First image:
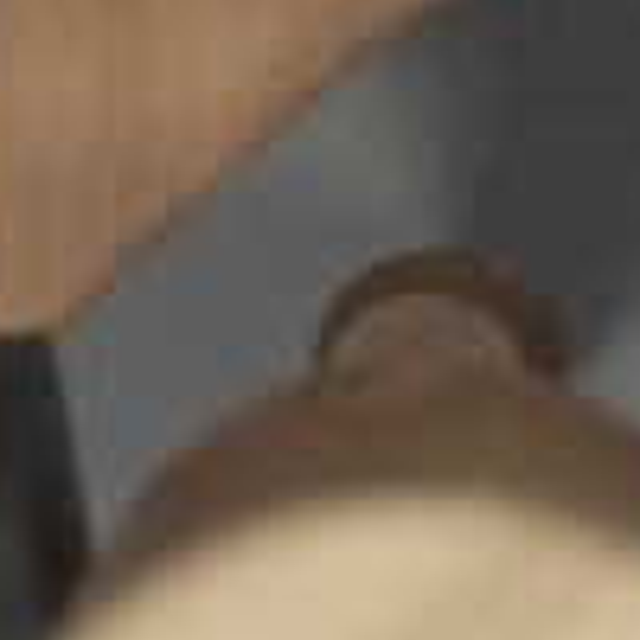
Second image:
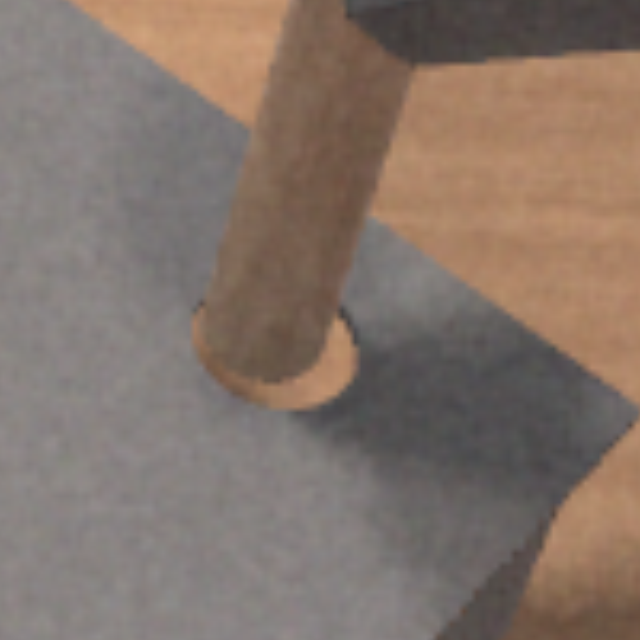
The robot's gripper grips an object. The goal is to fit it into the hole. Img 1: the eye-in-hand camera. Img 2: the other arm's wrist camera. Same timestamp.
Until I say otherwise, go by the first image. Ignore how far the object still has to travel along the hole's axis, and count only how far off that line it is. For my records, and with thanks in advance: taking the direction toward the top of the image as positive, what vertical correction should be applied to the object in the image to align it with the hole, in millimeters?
+0.8 mm
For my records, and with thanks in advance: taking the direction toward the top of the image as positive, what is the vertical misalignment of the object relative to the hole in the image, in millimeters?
-0.8 mm
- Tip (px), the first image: [425, 382]
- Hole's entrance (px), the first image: [441, 366]
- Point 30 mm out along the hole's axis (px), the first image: [442, 470]
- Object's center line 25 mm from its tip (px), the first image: [424, 469]
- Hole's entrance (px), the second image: [275, 338]
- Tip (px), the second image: [263, 329]
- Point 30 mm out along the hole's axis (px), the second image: [348, 99]
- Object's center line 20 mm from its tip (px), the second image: [309, 173]
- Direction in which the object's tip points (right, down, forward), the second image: [-0.07, 0.65, 0.76]
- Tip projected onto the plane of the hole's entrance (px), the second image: [262, 330]
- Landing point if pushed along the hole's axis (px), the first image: [425, 381]
